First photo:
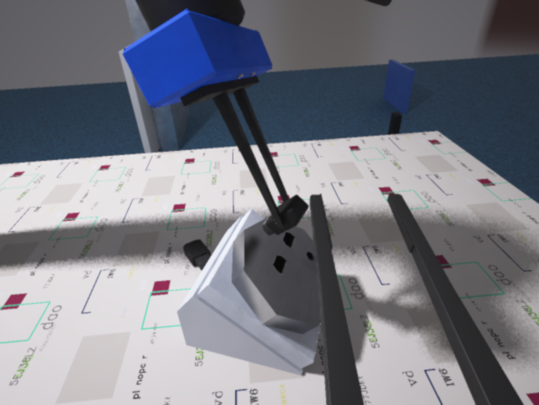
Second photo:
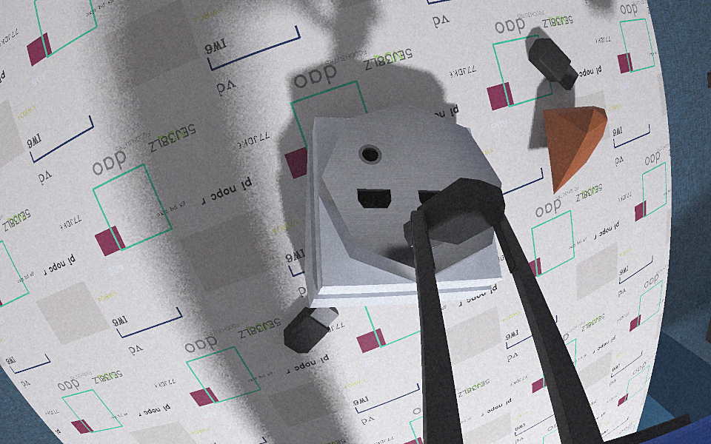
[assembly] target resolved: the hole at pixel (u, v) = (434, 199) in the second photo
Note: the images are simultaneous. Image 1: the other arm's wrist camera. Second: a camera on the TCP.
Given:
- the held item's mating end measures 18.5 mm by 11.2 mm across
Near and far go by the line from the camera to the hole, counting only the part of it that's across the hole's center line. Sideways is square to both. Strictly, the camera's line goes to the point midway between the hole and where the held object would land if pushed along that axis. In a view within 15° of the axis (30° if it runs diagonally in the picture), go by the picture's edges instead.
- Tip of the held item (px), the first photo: (269, 224)
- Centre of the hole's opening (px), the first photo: (279, 263)
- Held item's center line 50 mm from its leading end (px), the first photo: (299, 207)
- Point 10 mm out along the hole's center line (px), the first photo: (286, 258)
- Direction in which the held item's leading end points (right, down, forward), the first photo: [-0.47, 0.32, 0.82]
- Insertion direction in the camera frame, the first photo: [-0.55, 0.58, 0.60]
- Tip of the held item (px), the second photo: (418, 238)
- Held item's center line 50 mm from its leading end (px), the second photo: (491, 194)
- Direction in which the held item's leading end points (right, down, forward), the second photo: [-0.50, 0.40, 0.77]
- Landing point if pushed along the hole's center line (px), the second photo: (410, 246)
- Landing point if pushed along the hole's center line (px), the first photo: (261, 232)
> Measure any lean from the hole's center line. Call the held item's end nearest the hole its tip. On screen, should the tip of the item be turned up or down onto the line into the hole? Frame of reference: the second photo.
up
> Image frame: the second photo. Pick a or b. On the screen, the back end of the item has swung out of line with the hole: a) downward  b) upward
b
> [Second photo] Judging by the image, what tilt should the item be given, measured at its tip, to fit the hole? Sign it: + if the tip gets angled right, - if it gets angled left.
19.4°
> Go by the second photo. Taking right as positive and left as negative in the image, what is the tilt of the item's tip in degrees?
-19.4°
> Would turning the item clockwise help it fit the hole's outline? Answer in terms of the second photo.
No.
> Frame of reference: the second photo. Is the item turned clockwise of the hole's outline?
Yes.
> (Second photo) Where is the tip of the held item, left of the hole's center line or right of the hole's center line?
Left
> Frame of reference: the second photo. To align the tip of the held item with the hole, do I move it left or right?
Right
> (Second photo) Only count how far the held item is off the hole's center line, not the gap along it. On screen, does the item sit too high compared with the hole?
No
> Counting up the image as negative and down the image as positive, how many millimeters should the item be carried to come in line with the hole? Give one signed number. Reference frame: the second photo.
-29.4 mm
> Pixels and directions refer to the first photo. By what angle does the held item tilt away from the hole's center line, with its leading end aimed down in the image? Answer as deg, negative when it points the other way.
-9.1
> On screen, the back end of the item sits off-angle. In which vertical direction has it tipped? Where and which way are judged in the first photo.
Down
